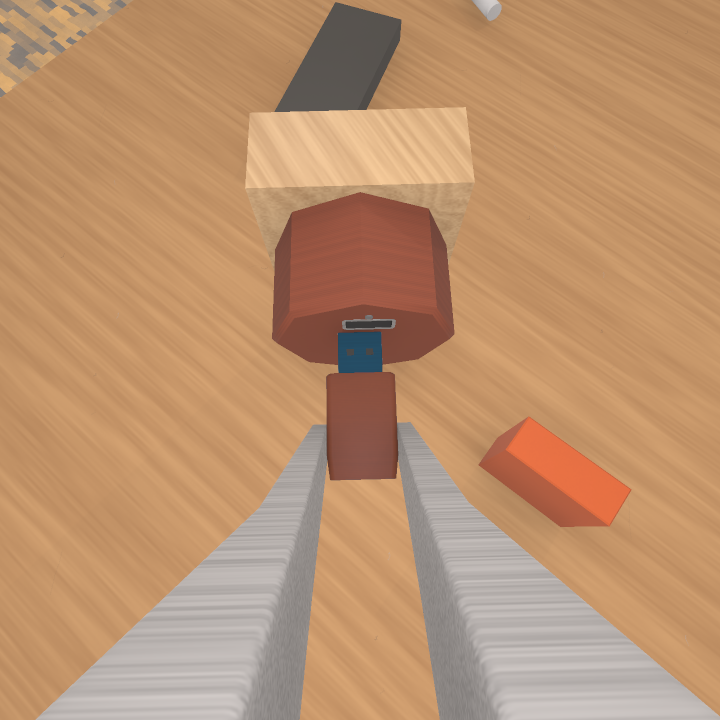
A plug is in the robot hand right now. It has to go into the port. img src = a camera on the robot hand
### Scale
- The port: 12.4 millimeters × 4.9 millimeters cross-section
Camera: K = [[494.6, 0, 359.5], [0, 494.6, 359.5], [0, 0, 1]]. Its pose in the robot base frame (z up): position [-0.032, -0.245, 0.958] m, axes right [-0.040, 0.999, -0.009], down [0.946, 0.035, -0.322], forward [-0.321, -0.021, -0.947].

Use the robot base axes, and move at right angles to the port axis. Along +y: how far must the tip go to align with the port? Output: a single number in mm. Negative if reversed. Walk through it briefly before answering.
Move right ≈ 2.6 mm, along [-0.06, 1.00, 0.01]
Move farther from the camera ≈ -5.6 mm, along [0.00, 0.01, -1.00]
y: 2.6 × 1.0 + -5.6 × 0.01 = 2.5 mm
So: 2.5
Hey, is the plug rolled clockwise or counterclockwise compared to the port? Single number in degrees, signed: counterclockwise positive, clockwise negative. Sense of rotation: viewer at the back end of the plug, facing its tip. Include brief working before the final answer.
Across its tip, its midline runs from [338, 334] to [381, 333]
Matched to the port, that would run from [338, 334] to [381, 333]
So it's rolled about 0°
So: 0
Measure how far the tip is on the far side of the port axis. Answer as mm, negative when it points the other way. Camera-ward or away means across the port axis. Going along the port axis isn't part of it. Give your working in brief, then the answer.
Tip at [359, 334], port at [368, 324]
Gap along the axis ≈ 0.5 mm
Pushed straight in, it lands at [359, 332]
Its miss has a component of 7.8 px farther from the camera
Scale that way ≈ 1.39 px/mm
Offset = 7.8 / 1.39 = 5.6 mm
So: 5.6
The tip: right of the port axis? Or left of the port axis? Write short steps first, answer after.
Tip at [359, 334], port at [368, 324]
Gap along the axis ≈ 0.5 mm
Pushed straight in, it lands at [359, 332]
Its miss has a component of 9.5 px left
Scale that way ≈ 3.65 px/mm
Offset = 9.5 / 3.65 = 2.6 mm
So: Left
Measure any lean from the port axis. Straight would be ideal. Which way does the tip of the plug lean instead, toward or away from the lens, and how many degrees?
Toward the lens, 5°
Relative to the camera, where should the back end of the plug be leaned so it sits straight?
Toward the camera
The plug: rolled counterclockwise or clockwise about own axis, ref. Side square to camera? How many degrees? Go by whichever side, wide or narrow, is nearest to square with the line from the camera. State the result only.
0°
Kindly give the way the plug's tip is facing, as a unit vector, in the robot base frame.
[-0.99, -0.06, 0.08]
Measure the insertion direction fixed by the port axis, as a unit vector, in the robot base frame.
[-1.00, -0.06, 0.00]
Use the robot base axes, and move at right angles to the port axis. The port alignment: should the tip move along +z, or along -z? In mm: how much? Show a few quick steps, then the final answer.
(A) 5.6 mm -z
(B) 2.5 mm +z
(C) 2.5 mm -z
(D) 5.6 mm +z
Move right ≈ 2.6 mm, along [-0.06, 1.00, 0.01]
Move farther from the camera ≈ -5.6 mm, along [0.00, 0.01, -1.00]
z: 2.6 × 0.01 + -5.6 × -1.0 = 5.6 mm
So: D
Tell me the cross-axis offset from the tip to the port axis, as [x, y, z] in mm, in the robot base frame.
[-0.2, 2.6, 5.6]
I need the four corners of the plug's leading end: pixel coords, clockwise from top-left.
[337, 332], [381, 331], [380, 336], [338, 337]
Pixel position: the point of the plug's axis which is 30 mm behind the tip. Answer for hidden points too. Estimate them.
[362, 442]
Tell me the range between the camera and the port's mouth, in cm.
13.3 cm
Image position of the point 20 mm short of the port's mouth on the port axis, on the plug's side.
[371, 396]
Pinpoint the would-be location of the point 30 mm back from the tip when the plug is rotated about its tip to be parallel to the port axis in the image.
[362, 441]
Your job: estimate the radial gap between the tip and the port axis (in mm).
6.2 mm
